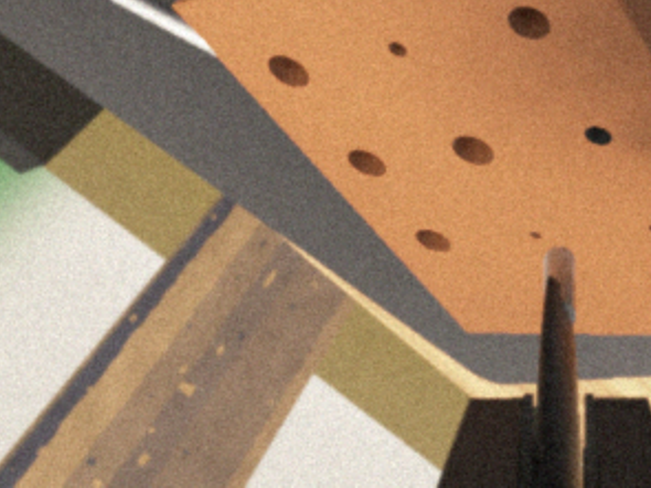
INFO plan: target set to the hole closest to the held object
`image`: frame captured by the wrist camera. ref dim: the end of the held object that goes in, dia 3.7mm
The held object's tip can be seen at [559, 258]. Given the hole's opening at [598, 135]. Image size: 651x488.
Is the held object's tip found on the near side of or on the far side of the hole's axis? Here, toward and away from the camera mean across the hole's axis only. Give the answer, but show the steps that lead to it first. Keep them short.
Tip at [559, 258], hole at [598, 135]
Gap along the axis ≈ 22.1 mm
Pushed straight in, it lands at [598, 120]
Its miss has a component of 14.9 px to the near side
Scale that way ≈ 4.34 px/mm
Offset = 14.9 / 4.34 = 3.4 mm
Answer: Near side
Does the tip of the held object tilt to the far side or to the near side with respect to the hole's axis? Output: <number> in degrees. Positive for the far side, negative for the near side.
28
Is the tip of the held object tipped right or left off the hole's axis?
Left
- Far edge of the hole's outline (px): [595, 144]
